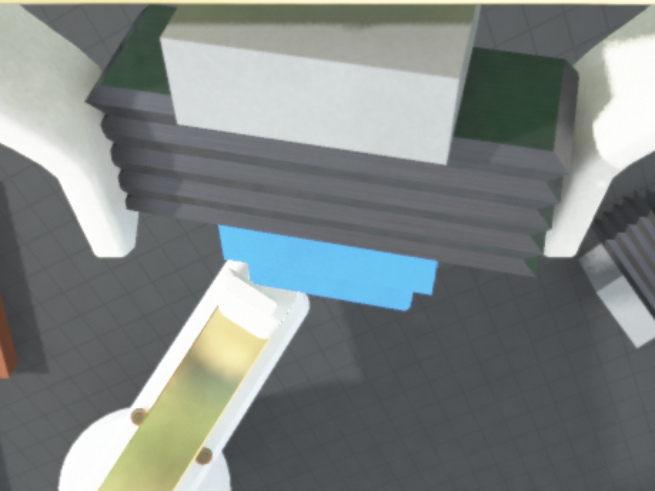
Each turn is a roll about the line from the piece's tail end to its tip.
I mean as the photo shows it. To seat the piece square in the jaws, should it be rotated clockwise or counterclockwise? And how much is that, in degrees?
counterclockwise, 13°

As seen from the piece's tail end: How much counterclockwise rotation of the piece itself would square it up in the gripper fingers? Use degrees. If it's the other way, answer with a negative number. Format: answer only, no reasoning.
13

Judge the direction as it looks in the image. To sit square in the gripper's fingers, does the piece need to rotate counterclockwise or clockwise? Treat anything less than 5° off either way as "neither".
counterclockwise

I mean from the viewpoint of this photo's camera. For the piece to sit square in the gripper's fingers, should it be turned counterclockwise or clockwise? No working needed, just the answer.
counterclockwise
